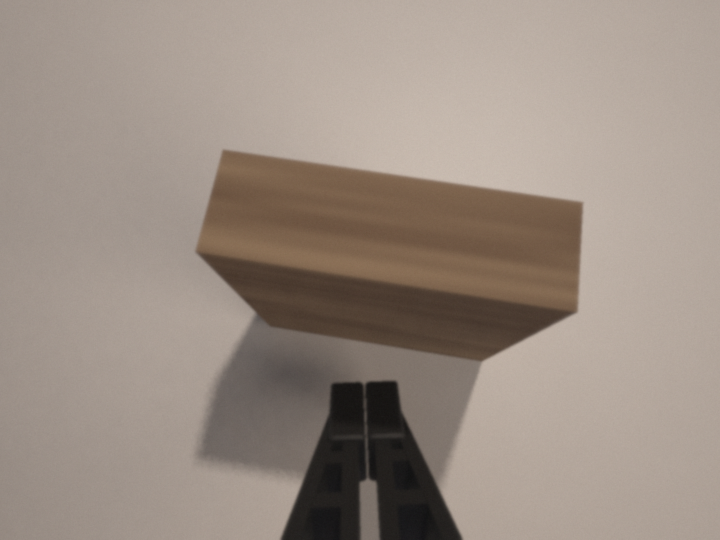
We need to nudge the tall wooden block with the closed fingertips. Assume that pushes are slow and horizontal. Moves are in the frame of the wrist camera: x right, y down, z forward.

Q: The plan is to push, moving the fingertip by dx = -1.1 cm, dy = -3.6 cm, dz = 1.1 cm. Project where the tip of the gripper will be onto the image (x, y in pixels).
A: (322, 243)

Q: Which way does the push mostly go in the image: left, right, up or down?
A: up

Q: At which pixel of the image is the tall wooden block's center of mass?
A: (384, 281)

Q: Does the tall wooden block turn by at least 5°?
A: Yes
